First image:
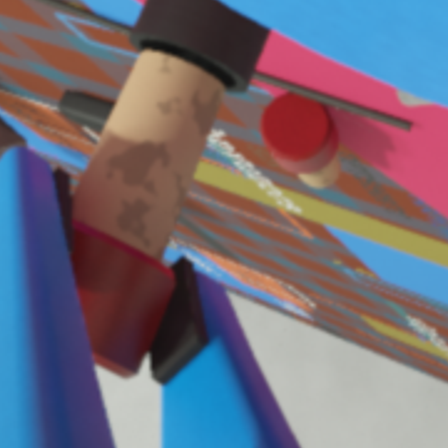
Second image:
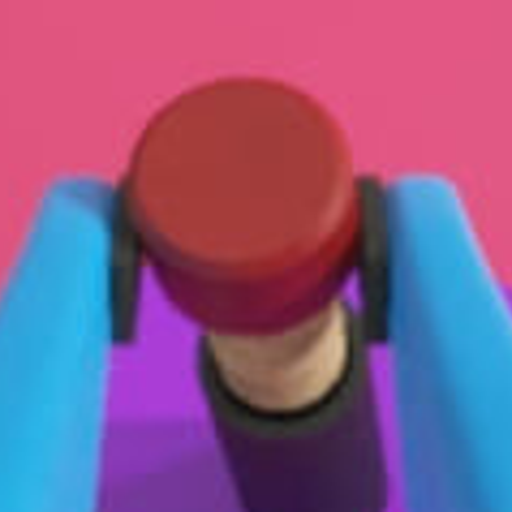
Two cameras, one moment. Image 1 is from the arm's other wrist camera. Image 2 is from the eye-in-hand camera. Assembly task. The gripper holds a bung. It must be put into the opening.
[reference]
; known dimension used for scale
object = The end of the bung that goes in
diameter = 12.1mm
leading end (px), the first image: [182, 73]
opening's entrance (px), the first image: [187, 63]
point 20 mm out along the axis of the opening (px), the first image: [121, 219]
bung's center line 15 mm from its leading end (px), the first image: [133, 188]
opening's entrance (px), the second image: [281, 354]
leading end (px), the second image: [281, 348]
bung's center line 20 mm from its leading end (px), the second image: [257, 251]
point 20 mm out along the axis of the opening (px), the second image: [257, 258]
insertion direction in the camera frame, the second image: [0.11, 0.55, 0.83]
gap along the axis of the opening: 1.3 mm
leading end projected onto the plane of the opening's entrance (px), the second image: [282, 354]
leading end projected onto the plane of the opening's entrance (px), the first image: [186, 63]
